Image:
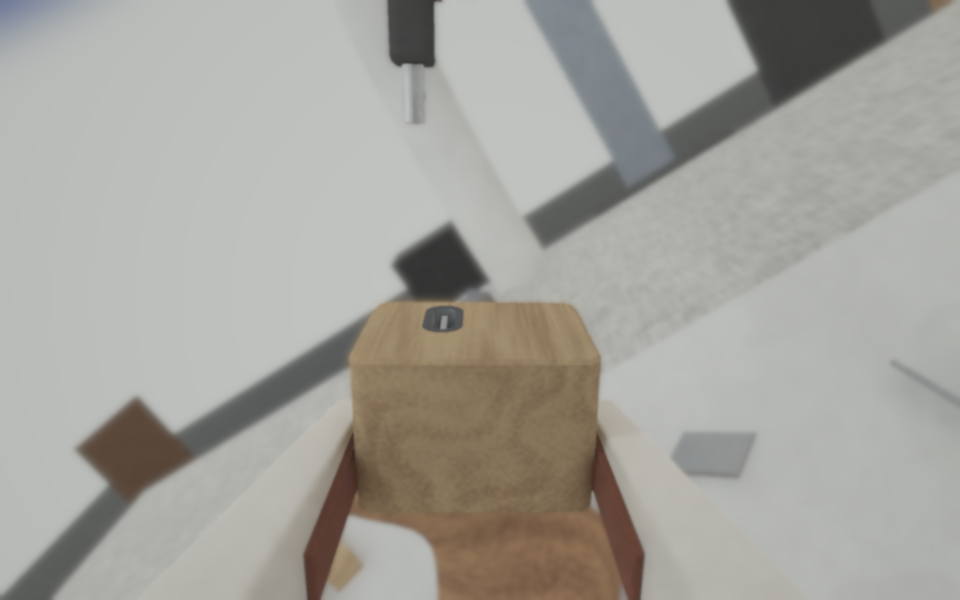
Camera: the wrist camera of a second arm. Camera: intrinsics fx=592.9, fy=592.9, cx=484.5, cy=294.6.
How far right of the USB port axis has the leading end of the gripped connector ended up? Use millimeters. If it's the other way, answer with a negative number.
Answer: -3.3
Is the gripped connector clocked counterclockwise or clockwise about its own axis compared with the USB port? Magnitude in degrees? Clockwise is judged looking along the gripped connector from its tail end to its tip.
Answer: counterclockwise, 2.5 degrees
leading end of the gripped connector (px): (415, 124)
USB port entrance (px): (443, 318)
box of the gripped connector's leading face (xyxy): [403, 123, 426, 124]
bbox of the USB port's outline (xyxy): [430, 308, 455, 329]
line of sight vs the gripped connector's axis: 88.9 degrees
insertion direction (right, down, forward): [-0.01, 0.96, 0.29]
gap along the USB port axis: 26.2 mm
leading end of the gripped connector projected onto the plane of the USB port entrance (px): (420, 320)
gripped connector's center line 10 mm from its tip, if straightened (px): (413, 38)
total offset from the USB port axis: 3.3 mm
